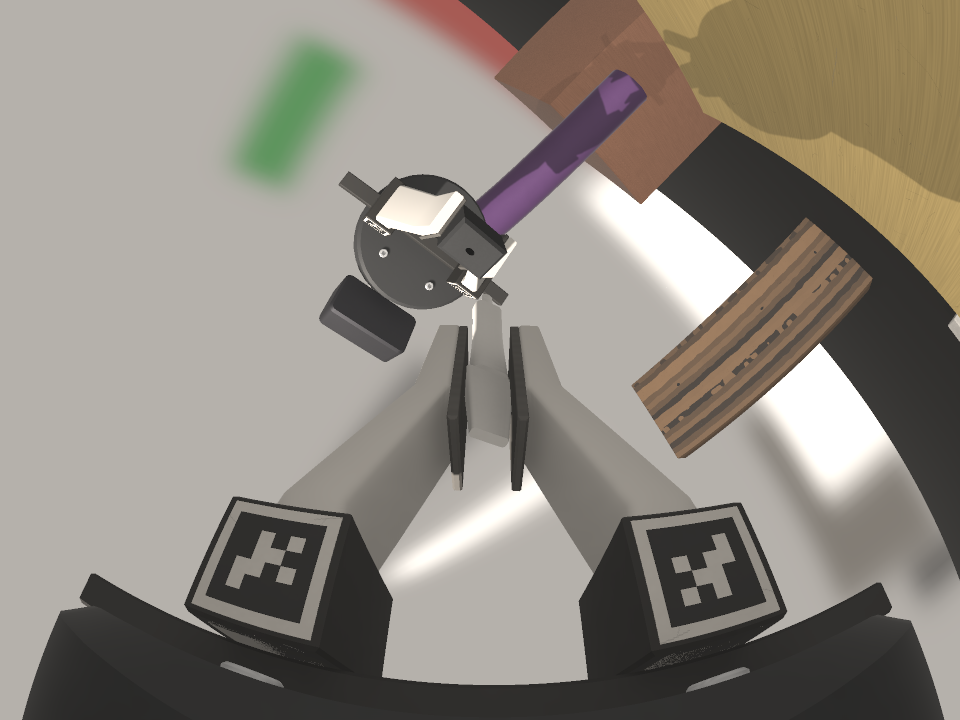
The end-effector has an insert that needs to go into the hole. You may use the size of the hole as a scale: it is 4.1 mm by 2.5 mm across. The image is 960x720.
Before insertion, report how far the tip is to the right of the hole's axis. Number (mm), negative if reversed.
3

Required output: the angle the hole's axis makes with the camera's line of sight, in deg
23

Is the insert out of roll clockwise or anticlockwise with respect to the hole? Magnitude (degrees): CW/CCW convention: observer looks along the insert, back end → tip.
18° anticlockwise

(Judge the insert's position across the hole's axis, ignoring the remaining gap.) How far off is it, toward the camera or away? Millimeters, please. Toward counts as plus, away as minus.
-6 mm

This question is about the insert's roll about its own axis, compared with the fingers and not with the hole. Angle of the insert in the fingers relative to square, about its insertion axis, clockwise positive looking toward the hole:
+24°

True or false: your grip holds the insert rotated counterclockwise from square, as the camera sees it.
False

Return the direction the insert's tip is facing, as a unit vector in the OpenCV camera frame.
[-0.01, -0.48, 0.88]

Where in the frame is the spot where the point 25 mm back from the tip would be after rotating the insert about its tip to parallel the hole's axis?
(494, 340)

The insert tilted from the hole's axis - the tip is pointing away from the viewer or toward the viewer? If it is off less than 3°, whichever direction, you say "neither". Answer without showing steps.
away

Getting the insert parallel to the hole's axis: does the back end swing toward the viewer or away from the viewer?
away

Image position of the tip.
(486, 297)

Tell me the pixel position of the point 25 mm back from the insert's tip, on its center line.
(487, 328)

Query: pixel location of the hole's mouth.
(470, 251)
